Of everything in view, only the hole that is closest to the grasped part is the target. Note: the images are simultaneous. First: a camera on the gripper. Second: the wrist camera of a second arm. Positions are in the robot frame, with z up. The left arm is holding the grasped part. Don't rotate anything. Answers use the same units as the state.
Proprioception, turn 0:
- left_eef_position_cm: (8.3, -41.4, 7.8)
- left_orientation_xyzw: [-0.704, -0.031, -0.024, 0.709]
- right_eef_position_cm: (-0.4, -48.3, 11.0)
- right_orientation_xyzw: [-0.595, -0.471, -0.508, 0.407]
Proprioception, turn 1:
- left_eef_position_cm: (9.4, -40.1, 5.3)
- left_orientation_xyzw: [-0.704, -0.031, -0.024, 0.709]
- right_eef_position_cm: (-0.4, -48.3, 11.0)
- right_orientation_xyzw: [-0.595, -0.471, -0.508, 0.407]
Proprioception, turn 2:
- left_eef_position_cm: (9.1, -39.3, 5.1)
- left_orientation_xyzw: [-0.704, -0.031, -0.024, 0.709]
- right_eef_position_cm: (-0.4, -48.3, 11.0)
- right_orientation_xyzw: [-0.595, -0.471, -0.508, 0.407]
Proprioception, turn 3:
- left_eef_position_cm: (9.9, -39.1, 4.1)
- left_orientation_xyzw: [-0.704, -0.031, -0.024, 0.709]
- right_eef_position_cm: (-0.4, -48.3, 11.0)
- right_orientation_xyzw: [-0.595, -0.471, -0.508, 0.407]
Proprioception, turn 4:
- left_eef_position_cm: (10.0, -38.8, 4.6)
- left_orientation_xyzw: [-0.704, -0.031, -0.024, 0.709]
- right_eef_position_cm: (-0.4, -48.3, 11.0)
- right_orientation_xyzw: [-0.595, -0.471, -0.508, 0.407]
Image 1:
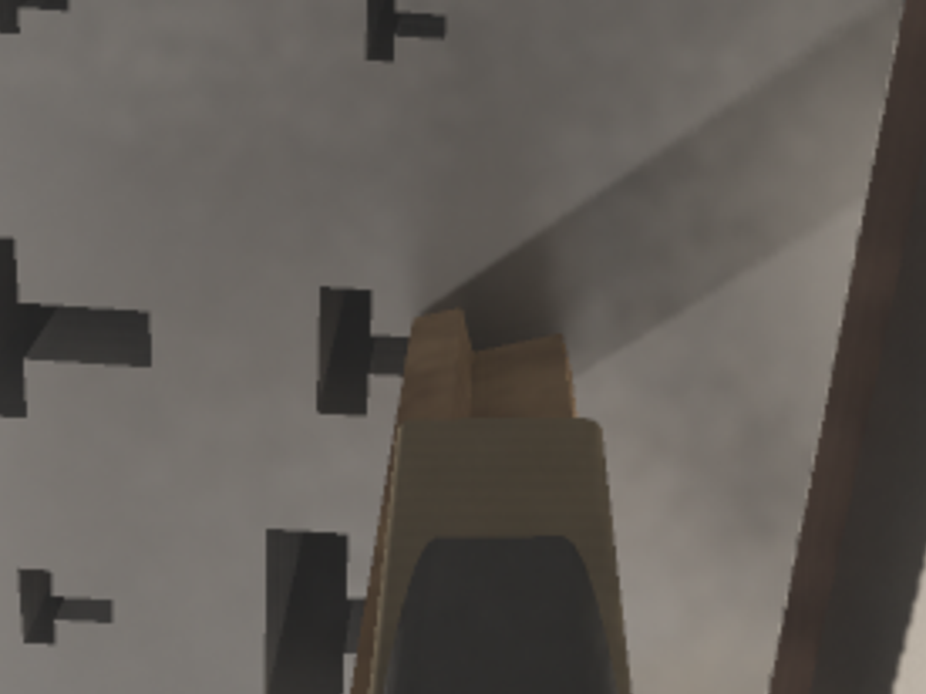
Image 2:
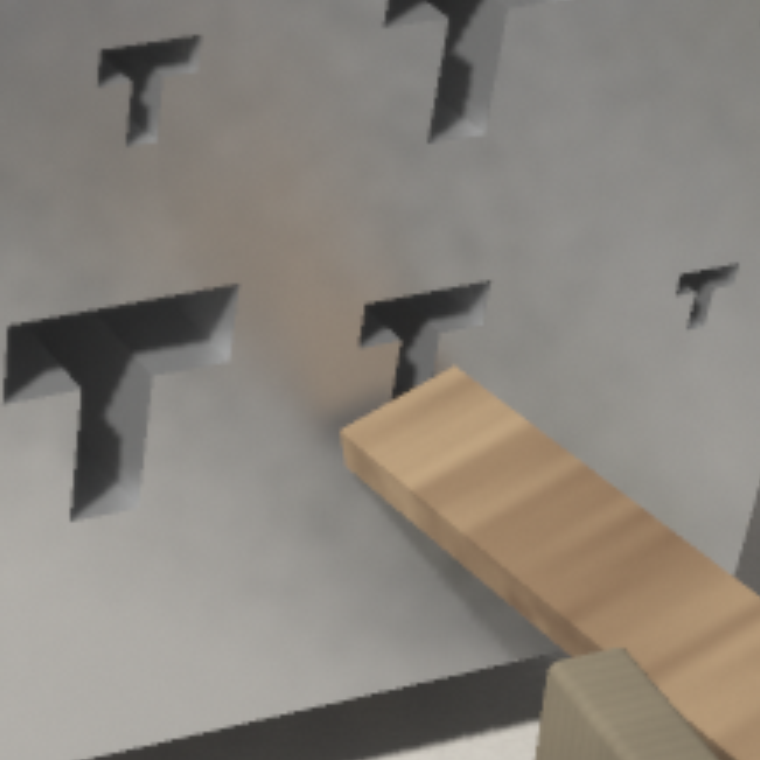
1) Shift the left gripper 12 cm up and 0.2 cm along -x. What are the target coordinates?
(9.8, -38.8, 16.6)
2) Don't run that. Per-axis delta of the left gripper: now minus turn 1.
(0.6, 1.3, -0.7)
